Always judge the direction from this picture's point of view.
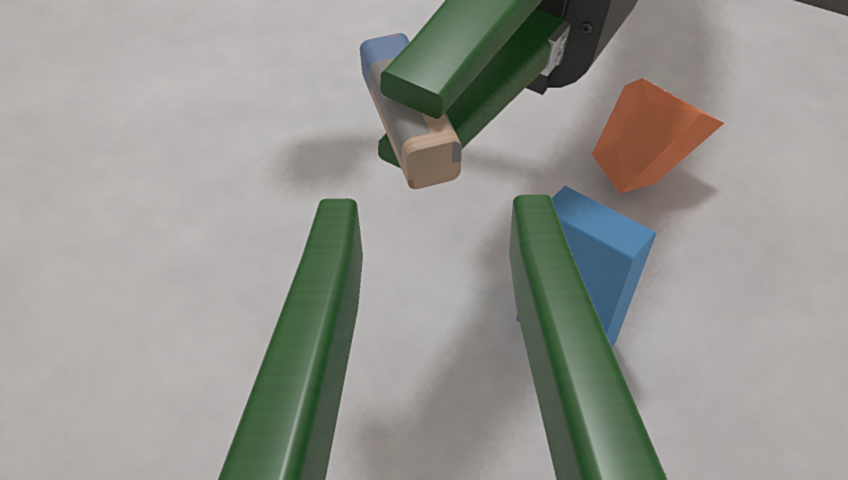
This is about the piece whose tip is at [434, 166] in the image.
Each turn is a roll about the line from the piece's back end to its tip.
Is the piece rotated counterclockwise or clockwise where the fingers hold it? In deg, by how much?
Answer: counterclockwise, 5 degrees
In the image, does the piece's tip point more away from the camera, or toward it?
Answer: toward
